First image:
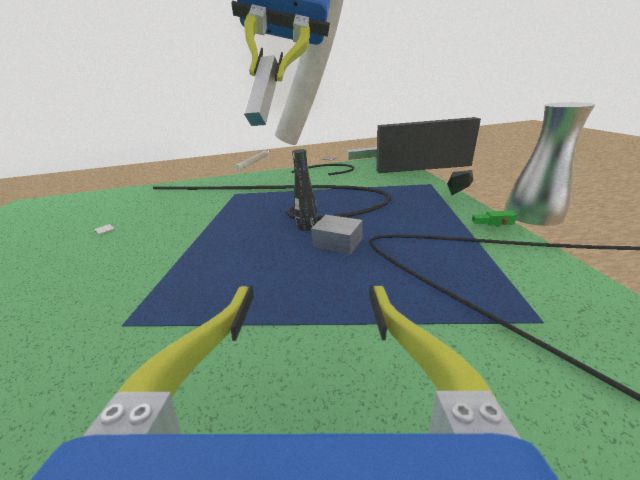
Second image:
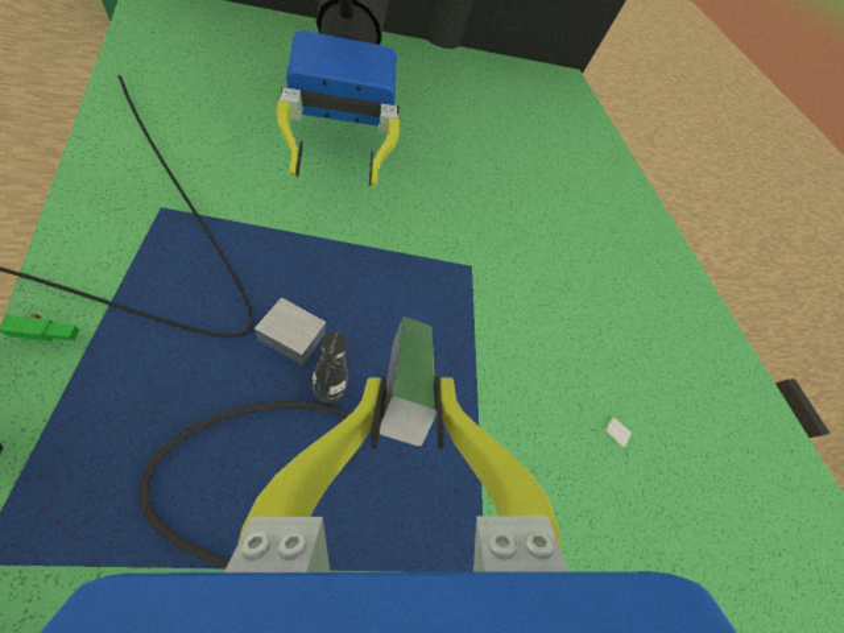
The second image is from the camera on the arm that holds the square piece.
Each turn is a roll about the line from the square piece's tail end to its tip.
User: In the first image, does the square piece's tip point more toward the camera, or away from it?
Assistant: toward
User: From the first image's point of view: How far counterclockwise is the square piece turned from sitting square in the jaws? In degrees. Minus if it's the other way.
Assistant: 21.3
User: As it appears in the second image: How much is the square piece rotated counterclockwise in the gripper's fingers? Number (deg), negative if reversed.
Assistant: -21.3
